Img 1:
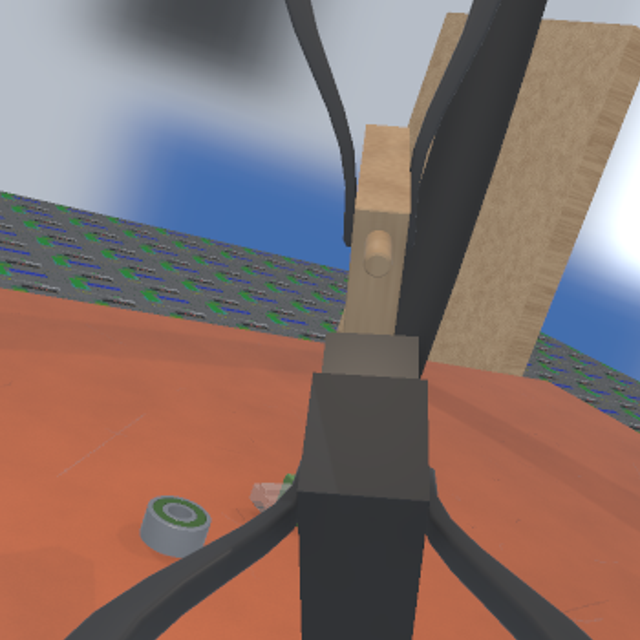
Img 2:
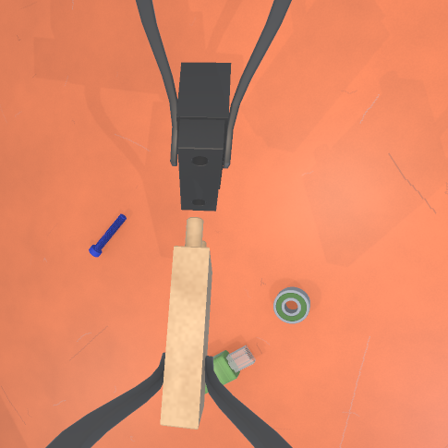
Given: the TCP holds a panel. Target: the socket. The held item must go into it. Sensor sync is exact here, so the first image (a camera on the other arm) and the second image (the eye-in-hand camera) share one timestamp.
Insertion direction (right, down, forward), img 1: [-0.11, 0.62, -0.77]
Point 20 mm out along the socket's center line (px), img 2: [196, 222]
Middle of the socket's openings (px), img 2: [199, 183]
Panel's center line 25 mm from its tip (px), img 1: [373, 285]
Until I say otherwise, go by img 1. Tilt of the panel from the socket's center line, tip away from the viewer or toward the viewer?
Toward
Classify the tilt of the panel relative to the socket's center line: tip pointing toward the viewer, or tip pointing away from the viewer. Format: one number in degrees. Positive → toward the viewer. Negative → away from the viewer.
+9
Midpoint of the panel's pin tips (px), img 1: [369, 334]
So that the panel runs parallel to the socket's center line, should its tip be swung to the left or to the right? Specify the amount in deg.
0°
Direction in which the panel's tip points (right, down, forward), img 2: [0.08, -0.98, 0.15]
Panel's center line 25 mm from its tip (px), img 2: [193, 287]
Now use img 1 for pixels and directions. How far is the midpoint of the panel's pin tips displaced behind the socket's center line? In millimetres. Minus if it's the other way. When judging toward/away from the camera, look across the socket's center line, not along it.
-4.9
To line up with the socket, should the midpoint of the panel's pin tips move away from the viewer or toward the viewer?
Away
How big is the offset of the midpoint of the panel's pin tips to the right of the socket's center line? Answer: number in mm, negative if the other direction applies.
-0.8
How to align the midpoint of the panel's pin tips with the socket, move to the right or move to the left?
Right
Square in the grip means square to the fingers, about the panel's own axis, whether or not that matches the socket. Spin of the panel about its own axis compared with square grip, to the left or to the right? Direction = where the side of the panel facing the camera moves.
Right
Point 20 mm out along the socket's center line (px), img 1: [370, 367]
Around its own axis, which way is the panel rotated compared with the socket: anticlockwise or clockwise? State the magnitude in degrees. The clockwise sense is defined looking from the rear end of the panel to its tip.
3° anticlockwise
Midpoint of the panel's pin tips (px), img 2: [197, 231]
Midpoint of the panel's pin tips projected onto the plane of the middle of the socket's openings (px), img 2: [201, 178]
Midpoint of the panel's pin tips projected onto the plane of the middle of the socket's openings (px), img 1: [364, 412]
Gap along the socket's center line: 26.5 mm
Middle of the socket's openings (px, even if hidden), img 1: [367, 428]
